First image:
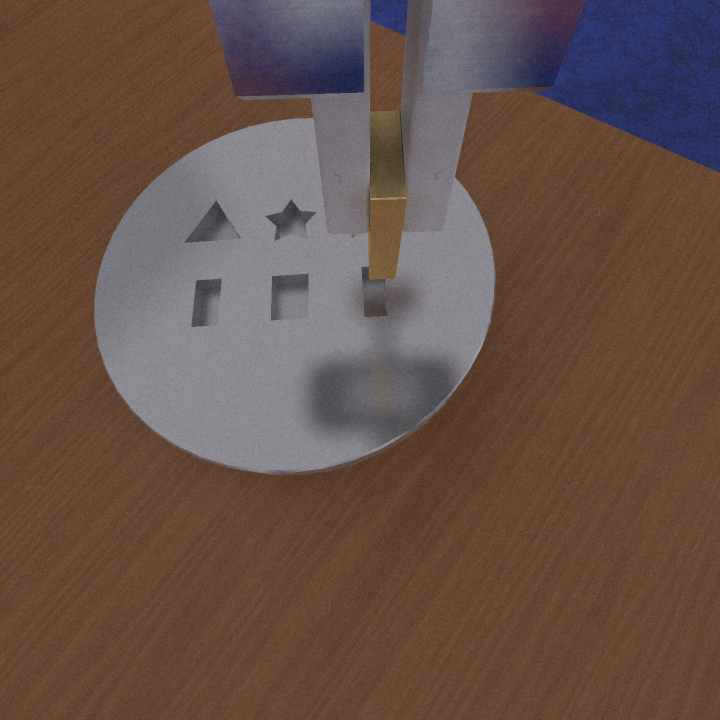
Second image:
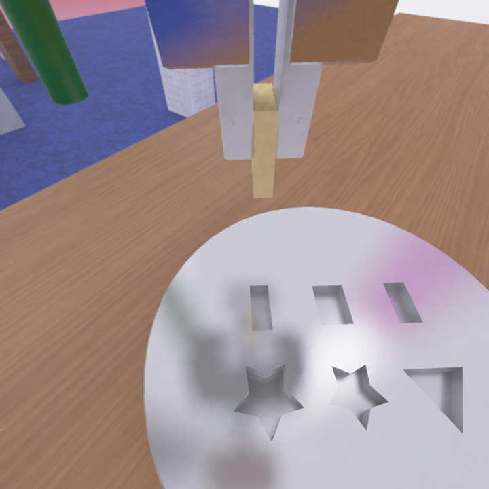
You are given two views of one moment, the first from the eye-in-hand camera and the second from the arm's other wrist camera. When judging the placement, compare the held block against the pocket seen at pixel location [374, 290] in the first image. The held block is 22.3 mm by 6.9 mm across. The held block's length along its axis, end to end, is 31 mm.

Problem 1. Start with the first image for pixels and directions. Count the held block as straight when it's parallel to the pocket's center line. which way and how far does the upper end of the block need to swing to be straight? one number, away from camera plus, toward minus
+2°
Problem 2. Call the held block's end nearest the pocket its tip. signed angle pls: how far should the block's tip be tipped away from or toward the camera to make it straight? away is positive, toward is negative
-2°
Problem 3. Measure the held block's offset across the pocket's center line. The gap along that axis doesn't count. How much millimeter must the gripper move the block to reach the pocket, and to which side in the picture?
2 mm to the left
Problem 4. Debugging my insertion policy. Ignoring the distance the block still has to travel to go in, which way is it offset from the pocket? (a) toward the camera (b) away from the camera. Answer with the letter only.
a
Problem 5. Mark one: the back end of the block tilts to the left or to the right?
right
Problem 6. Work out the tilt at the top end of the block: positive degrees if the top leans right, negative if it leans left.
+2°
